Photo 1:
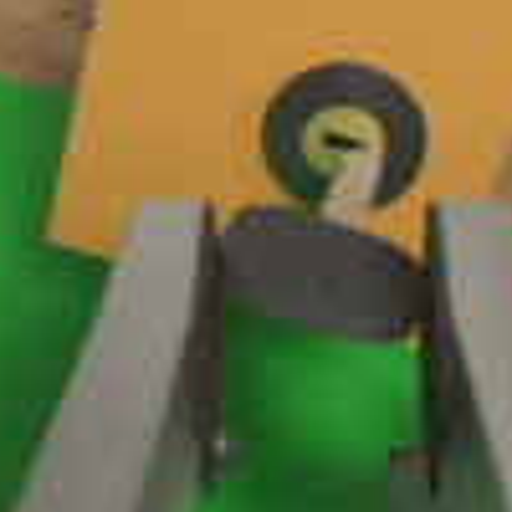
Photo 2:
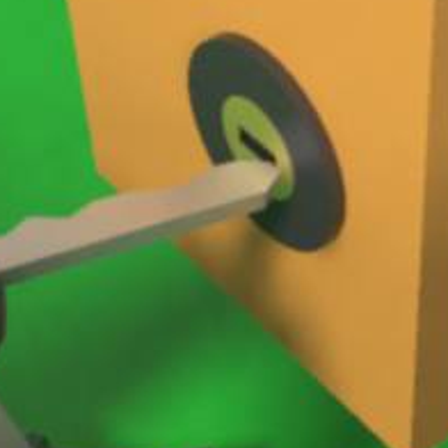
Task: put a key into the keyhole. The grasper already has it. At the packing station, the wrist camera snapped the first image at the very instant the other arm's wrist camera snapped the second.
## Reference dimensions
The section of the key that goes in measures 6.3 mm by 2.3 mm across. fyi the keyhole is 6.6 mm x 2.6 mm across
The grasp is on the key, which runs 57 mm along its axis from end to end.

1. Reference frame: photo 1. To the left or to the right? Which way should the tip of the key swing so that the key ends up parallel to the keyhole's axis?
left

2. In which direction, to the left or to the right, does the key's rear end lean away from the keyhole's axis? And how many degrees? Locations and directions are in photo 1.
left, 5 degrees

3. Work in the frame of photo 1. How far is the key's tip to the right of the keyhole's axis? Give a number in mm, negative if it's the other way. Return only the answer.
+3.0

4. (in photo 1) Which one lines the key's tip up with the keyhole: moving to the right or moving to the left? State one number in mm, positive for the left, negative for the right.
+3.0

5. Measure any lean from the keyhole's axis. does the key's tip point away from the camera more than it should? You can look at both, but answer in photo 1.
yes

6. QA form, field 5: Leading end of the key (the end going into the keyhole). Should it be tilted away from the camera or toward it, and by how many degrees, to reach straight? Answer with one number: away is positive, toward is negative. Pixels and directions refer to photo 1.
-11°

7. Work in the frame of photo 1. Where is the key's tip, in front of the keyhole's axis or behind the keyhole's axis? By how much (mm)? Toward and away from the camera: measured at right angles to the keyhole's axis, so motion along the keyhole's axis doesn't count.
behind, 2.0 mm

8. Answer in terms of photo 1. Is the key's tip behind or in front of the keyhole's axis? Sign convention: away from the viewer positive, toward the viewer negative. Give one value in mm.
+2.0

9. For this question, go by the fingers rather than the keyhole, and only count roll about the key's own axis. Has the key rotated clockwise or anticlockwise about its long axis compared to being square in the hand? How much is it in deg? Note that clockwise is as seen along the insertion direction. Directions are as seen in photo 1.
clockwise, 17 degrees
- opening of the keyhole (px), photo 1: (343, 143)
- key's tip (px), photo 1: (361, 158)
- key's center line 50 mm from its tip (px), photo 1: (316, 285)
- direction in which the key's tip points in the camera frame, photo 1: [0.13, -0.28, 0.95]
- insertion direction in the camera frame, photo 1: [0.07, -0.47, 0.88]
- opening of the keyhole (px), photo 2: (257, 148)
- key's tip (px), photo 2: (274, 175)
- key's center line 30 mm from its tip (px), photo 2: (11, 252)
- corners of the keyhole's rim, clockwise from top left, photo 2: (238, 123), (276, 155), (277, 173), (239, 141)
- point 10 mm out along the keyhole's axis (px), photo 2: (182, 190)
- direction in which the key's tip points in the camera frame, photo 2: [0.84, -0.28, 0.46]
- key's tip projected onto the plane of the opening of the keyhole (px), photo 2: (277, 173)
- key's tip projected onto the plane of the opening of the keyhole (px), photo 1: (361, 156)
